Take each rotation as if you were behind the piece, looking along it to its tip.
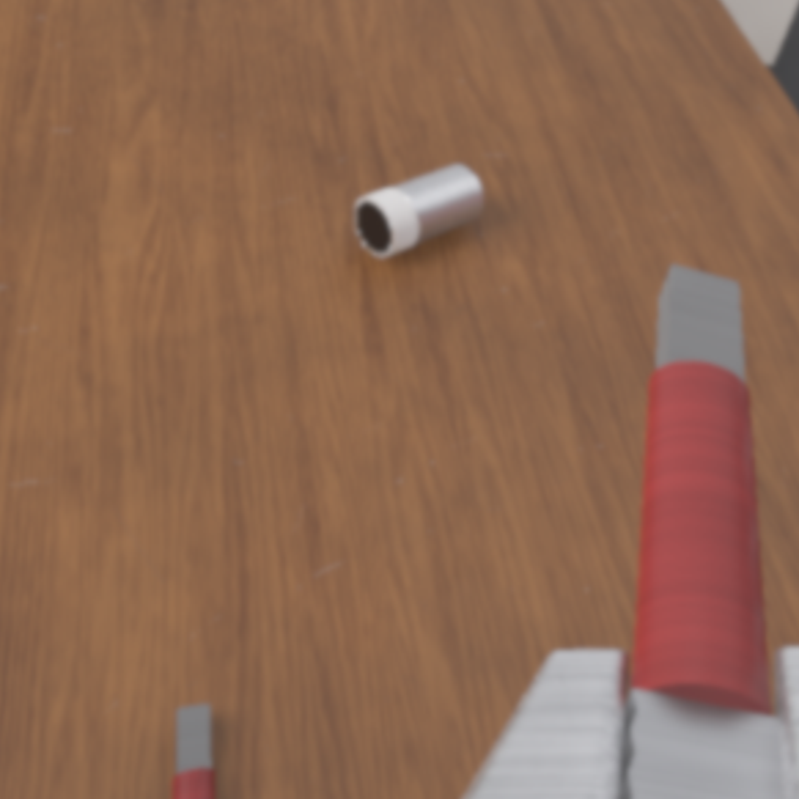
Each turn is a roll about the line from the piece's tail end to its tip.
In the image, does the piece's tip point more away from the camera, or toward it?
Away

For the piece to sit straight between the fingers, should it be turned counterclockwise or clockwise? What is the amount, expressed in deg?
18.7° counterclockwise
